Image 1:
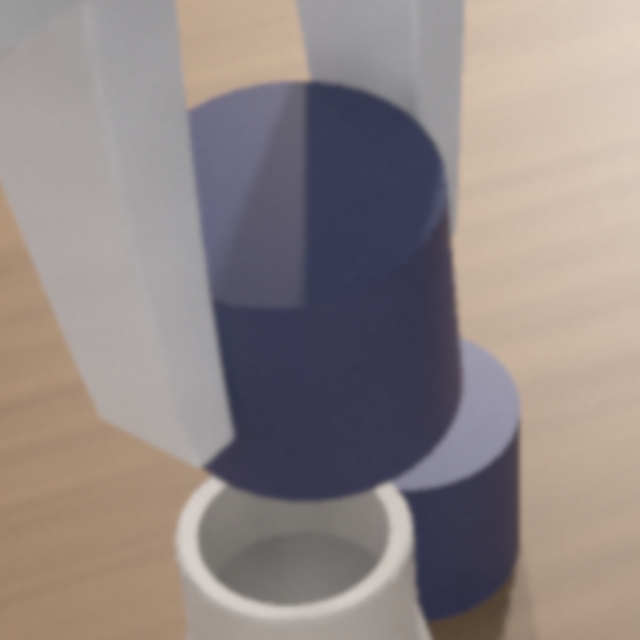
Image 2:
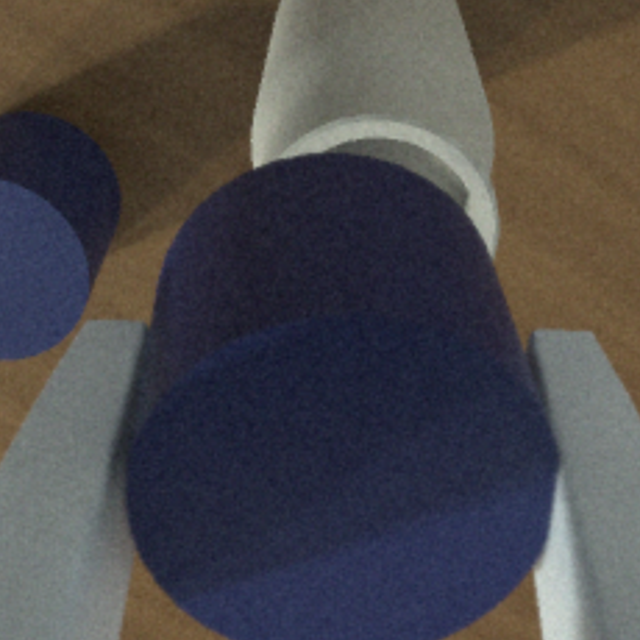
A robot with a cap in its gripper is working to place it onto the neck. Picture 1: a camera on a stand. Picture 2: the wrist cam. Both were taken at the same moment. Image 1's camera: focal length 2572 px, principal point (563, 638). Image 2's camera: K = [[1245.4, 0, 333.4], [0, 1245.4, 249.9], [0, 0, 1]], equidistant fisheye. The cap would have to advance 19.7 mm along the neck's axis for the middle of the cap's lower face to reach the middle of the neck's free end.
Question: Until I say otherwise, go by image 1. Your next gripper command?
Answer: Swing the cap's rear end 2.4 deg right and 2.6 deg away from the camera, pivoting on its leading end. Move the cap 4.1 mm left and 2.9 mm toward the camera. Then push it straight on.
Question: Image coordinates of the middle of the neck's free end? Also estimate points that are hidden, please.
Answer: (293, 532)
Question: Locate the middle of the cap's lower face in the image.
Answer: (316, 389)
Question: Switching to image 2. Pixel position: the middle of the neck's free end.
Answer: (375, 233)
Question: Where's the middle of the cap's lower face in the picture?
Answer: (327, 311)
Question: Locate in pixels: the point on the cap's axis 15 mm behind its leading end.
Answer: (335, 397)
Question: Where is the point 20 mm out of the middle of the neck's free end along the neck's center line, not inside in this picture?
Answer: (379, 323)
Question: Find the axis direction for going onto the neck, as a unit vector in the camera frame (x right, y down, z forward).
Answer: [0.02, -0.44, 0.90]
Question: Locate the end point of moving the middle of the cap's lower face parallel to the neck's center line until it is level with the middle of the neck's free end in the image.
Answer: (331, 223)
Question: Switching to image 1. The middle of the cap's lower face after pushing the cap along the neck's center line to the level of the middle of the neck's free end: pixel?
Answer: (327, 510)
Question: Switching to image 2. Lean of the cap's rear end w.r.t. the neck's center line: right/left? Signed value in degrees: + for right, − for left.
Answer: 3.6
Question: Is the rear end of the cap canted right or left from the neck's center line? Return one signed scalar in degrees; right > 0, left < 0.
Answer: 3.6
